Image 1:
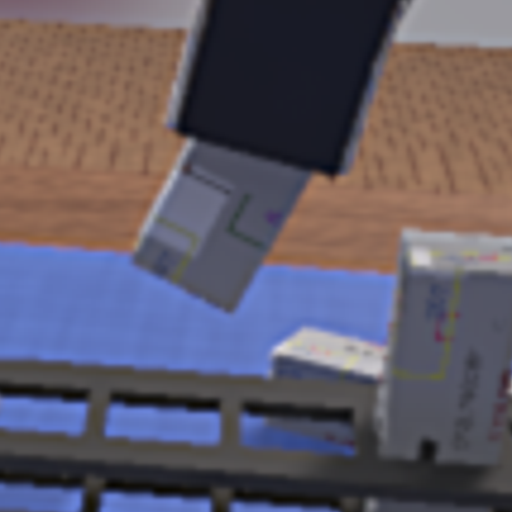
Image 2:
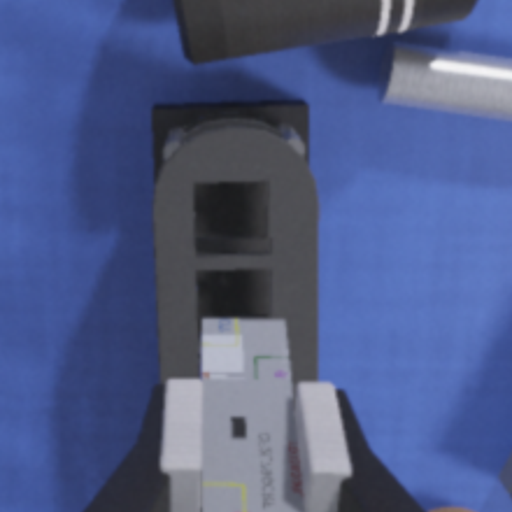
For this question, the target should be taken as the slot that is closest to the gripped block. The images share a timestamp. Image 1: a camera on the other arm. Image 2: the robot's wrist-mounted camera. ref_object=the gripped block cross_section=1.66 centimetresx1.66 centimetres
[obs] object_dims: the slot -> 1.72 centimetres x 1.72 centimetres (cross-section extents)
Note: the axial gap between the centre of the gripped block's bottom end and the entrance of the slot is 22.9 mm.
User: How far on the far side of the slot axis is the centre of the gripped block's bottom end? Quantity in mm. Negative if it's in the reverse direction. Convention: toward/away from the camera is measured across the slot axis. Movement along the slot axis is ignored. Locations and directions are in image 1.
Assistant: 1

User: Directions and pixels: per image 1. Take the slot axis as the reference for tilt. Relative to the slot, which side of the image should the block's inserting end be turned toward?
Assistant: Right

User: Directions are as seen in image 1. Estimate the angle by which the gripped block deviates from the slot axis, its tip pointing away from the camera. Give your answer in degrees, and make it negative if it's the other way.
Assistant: 1

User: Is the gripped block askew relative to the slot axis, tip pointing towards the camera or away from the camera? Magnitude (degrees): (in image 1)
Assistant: Away, 1°

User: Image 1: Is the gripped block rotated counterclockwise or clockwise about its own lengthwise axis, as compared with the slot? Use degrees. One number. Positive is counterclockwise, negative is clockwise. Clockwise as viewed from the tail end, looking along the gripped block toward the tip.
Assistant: -3
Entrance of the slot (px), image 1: [163, 416]
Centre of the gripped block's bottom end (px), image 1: [185, 271]
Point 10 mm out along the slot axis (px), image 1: [168, 355]
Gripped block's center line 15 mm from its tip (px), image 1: [234, 182]
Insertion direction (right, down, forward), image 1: [-0.03, 0.87, 0.50]
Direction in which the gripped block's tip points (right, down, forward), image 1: [-0.42, 0.76, 0.50]
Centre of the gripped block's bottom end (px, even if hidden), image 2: [241, 347]
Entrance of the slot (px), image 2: [233, 305]
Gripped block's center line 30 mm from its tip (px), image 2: [246, 464]
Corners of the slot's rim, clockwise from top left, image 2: [195, 270], [270, 268], [271, 339], [197, 341]
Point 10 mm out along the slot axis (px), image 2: [235, 319]
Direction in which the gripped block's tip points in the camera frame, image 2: [0.01, -0.62, 0.79]
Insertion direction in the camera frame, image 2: [0.01, -0.26, 0.96]
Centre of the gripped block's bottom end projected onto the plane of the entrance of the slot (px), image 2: [237, 311]
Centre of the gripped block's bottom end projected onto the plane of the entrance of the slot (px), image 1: [173, 415]

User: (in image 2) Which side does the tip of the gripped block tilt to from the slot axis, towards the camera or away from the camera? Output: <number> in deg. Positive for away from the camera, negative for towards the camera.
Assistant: -23
